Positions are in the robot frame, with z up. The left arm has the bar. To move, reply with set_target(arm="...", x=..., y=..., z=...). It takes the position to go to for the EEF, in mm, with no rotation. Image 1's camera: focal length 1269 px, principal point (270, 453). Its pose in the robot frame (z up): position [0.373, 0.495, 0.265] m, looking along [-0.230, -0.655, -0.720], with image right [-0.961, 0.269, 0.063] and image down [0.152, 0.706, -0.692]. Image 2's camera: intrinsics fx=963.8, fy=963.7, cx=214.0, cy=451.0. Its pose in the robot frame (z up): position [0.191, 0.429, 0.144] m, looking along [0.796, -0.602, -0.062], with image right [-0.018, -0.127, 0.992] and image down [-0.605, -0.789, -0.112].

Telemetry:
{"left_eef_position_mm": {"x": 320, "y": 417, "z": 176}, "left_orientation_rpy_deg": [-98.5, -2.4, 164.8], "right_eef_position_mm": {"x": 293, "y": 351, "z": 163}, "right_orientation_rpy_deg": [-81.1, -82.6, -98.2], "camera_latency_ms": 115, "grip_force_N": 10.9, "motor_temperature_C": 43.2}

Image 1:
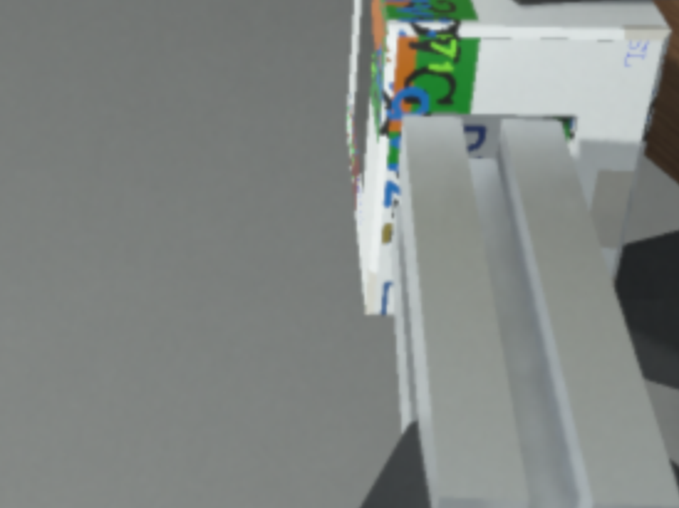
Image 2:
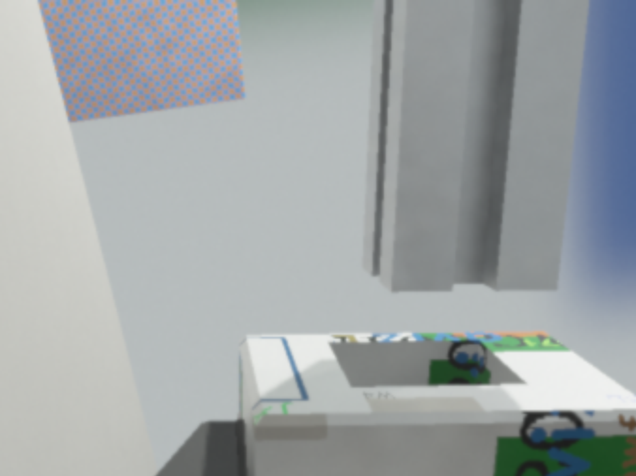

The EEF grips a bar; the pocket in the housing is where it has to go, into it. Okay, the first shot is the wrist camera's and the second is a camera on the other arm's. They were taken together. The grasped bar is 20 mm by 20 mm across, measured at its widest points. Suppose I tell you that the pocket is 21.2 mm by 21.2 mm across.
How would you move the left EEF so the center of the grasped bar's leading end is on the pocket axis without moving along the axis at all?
set_target(arm="left", x=316, y=419, z=172)

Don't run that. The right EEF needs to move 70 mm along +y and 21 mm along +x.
set_target(arm="right", x=314, y=421, z=163)
